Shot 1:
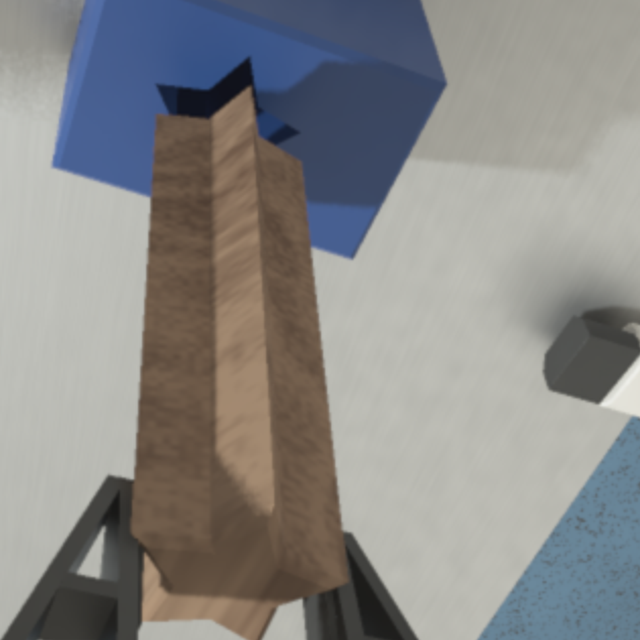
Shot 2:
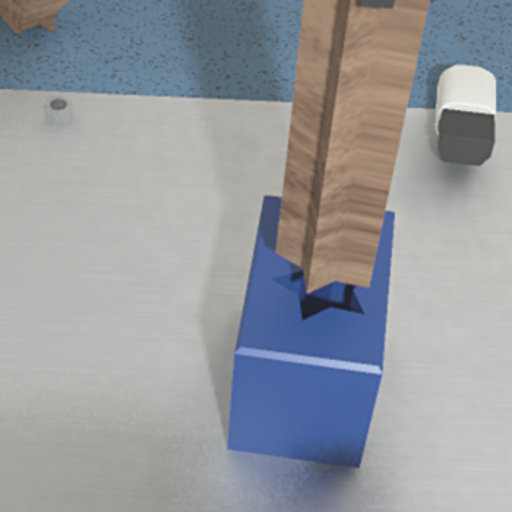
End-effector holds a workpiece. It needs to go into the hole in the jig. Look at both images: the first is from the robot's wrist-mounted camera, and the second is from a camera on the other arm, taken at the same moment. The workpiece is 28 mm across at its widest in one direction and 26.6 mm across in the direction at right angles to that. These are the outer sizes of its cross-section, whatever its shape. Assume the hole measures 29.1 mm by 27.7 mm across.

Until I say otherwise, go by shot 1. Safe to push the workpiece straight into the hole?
Yes. It's lined up and straight, so push it straight in.

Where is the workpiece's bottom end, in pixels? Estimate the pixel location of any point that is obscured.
(221, 156)

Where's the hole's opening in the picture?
(220, 131)

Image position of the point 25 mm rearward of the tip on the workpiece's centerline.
(222, 233)

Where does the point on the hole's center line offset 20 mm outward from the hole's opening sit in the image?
(222, 188)

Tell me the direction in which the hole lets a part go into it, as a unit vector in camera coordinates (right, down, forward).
[0.00, -0.76, 0.65]

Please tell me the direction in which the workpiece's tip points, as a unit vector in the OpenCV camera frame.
[0.01, -0.76, 0.65]

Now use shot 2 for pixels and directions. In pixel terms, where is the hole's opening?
(323, 285)

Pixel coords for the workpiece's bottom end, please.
(327, 262)

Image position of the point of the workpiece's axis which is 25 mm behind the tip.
(339, 193)

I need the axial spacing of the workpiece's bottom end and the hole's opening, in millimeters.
9.2

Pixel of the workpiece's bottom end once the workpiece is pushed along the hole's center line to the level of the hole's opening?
(324, 286)

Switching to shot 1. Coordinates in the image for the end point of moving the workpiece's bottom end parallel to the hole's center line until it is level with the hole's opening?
(220, 131)
